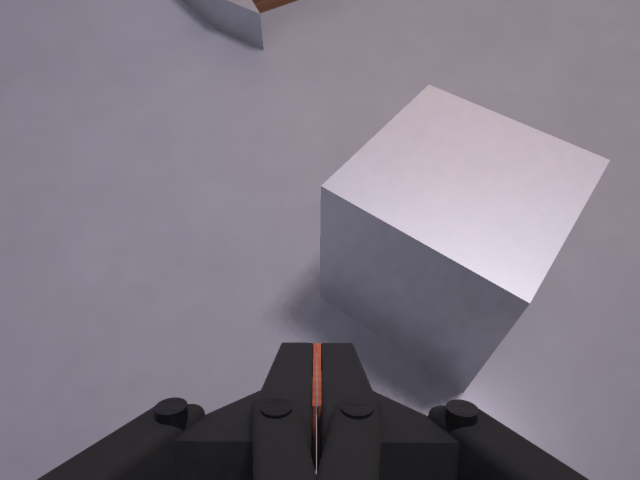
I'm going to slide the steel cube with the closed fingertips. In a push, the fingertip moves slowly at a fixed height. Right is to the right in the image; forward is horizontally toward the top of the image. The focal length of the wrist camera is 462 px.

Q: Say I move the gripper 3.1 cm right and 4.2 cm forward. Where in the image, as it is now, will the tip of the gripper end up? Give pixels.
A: [433, 234]

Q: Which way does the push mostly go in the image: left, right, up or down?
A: up

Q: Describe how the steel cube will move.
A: It slides along with almost no turn.

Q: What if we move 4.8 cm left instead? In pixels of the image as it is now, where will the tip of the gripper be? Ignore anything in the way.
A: [90, 391]

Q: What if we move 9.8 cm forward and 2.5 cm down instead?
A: [317, 159]
